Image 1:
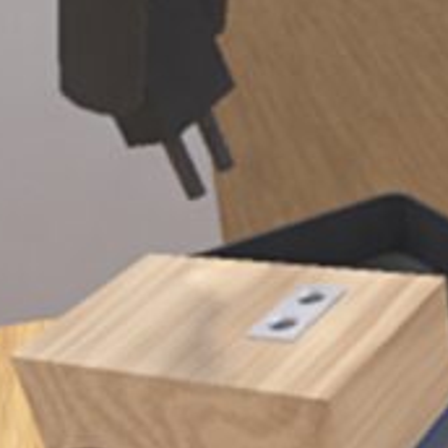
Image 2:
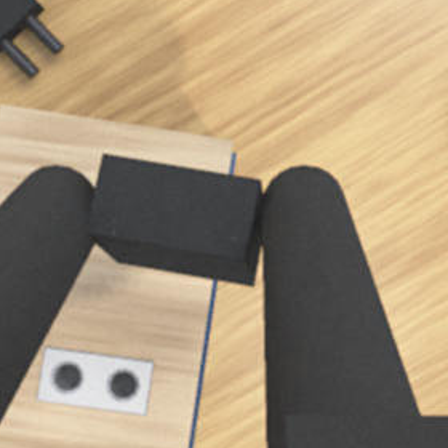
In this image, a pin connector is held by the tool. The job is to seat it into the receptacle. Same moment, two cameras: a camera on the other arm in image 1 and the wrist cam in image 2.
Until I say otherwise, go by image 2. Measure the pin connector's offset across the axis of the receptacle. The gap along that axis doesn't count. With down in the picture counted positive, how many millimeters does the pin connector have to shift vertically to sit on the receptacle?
26.2 mm
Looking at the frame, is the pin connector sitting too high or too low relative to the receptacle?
Too high
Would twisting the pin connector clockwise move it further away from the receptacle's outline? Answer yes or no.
Yes
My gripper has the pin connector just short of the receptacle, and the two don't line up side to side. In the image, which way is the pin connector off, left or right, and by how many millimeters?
Right, 22.7 mm
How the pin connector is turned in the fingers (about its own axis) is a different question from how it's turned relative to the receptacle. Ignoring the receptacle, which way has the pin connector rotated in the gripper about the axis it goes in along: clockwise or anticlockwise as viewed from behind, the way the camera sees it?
clockwise
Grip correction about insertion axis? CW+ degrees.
-11°
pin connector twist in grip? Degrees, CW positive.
+11°
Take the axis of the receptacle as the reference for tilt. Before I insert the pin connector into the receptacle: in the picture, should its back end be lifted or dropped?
Dropped
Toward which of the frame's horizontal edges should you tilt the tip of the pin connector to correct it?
Toward the top edge
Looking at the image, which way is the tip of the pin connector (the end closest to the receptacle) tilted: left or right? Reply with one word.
right
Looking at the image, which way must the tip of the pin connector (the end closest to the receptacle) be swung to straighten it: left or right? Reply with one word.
left
